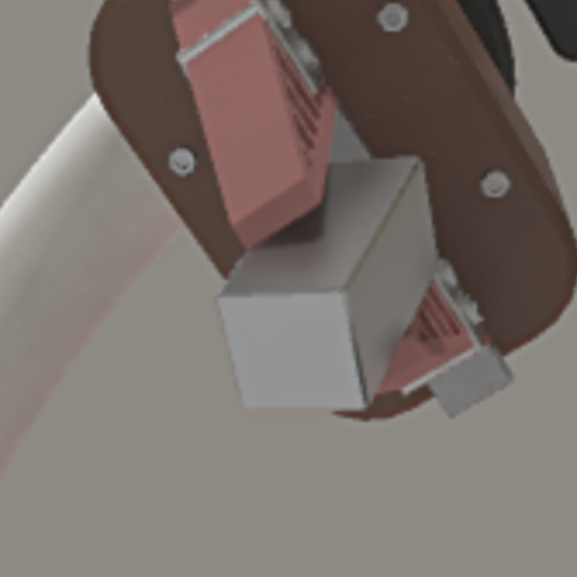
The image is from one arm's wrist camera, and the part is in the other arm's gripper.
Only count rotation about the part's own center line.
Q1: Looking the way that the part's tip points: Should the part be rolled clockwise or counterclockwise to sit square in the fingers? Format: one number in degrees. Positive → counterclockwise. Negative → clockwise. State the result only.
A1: -23.4
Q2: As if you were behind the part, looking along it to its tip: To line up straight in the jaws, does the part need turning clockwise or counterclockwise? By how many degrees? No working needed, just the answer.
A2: clockwise, 23.4°
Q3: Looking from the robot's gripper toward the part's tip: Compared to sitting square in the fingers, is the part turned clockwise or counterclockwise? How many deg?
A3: counterclockwise, 23.4°
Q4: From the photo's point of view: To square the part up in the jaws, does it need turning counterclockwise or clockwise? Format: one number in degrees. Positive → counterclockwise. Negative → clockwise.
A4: 23.4
